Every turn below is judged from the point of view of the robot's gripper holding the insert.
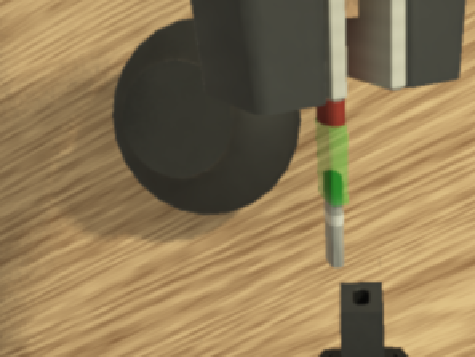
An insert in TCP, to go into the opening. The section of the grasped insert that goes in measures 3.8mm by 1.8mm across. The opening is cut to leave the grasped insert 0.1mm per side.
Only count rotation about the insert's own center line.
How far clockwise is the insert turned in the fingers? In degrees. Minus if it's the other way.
16
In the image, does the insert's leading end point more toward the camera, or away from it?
away
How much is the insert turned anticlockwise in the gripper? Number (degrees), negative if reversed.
-16
